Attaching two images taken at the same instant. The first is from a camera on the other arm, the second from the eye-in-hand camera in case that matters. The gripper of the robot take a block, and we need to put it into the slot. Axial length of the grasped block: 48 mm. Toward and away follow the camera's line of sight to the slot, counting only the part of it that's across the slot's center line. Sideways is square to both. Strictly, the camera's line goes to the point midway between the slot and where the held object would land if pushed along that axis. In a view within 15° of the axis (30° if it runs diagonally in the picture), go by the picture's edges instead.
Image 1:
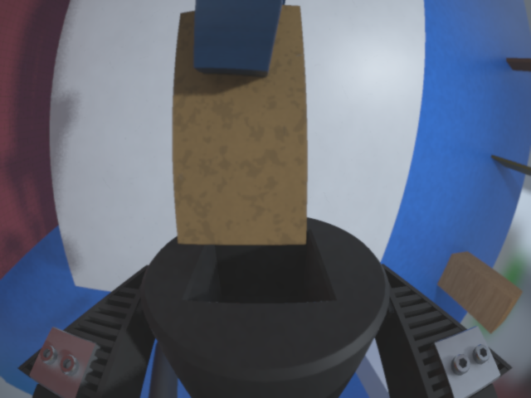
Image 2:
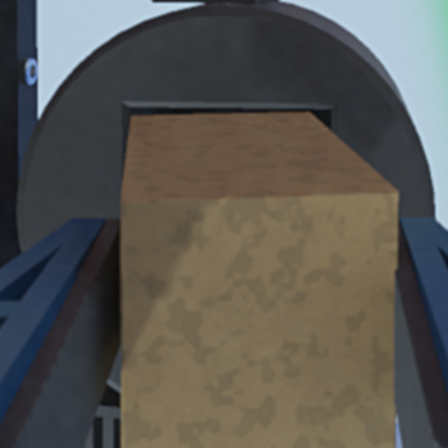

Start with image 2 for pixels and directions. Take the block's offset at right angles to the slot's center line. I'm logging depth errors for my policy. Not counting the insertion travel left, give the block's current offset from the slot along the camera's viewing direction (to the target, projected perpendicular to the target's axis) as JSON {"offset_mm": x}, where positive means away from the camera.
{"offset_mm": -3}
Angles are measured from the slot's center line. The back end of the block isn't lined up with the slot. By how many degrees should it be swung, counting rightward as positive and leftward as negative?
-10°
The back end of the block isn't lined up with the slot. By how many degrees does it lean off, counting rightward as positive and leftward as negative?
+10°
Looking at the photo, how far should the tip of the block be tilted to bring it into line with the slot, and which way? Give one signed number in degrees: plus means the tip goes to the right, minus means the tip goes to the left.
10°
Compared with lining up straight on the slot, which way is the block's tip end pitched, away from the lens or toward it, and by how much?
Away from the lens, 5°
